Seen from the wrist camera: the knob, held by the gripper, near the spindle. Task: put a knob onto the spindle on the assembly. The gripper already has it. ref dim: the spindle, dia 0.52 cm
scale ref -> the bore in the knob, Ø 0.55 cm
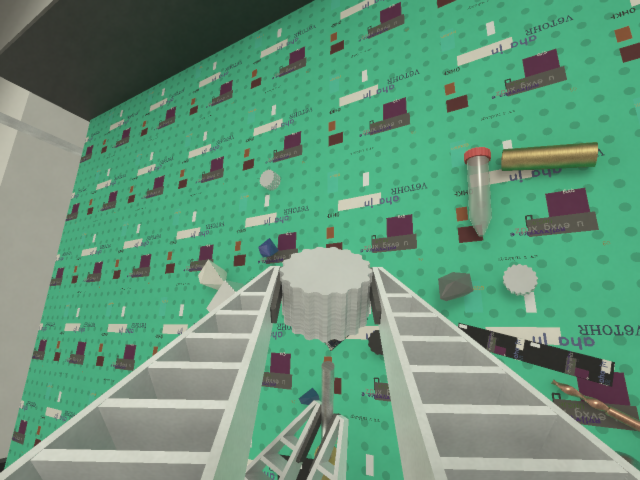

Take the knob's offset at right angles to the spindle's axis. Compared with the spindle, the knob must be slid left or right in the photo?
Right
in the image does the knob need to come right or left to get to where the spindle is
right
